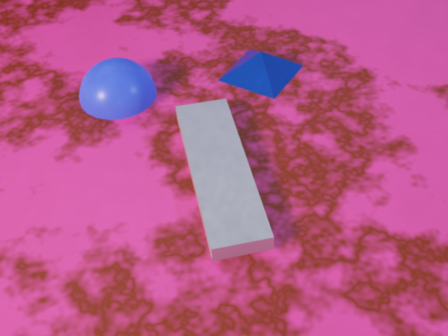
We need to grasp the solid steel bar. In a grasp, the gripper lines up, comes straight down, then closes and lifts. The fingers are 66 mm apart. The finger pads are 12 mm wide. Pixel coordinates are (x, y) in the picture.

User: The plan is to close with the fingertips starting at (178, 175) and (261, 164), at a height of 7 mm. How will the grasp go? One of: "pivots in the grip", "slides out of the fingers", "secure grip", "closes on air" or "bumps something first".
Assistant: secure grip
